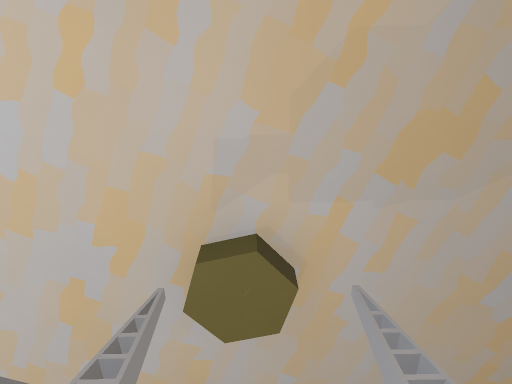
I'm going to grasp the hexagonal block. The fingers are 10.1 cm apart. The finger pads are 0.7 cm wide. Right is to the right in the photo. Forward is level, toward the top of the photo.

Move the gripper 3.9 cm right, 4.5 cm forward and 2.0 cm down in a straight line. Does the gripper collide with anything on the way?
No
